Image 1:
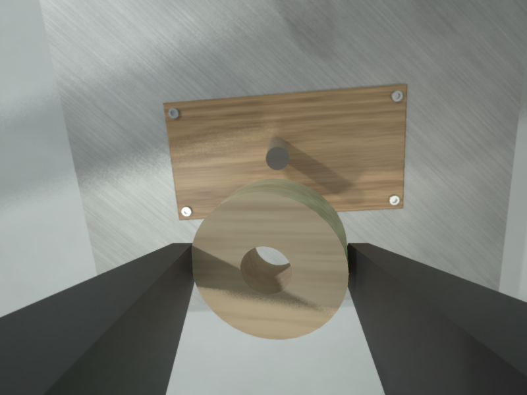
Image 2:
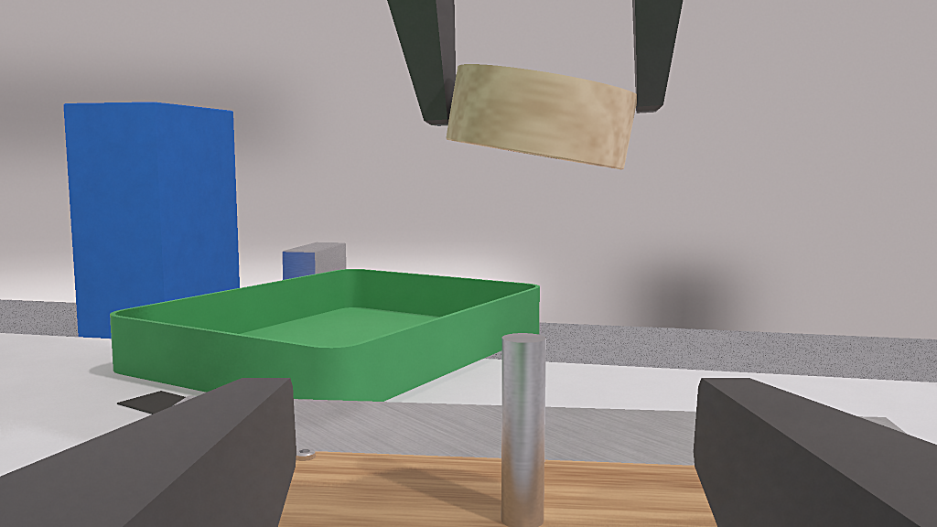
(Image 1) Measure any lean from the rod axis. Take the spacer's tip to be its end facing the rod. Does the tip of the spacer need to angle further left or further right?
Further left
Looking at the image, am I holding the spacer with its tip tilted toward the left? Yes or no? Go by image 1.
No
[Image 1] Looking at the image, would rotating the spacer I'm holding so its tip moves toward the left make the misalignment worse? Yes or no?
No
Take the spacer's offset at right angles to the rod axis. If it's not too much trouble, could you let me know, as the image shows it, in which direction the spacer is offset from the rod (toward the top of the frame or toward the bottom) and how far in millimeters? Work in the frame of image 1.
Toward the bottom of the frame, 20.7 mm
